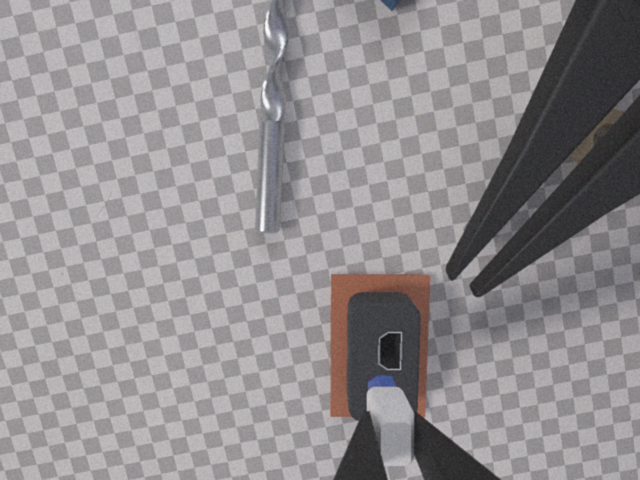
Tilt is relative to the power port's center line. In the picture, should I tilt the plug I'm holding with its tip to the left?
No
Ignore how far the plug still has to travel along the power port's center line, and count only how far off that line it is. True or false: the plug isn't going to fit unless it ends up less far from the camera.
True
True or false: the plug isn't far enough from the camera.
False
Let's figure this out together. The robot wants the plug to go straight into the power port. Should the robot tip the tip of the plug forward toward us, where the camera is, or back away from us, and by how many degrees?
Forward toward us, 8 degrees.
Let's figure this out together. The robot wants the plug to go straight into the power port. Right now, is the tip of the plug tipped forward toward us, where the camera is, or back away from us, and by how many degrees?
Back away from us, 8 degrees.
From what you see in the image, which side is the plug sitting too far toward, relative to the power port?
The left
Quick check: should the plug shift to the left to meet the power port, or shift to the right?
It should shift to the right.
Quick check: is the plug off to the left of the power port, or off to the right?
It's off to the left.
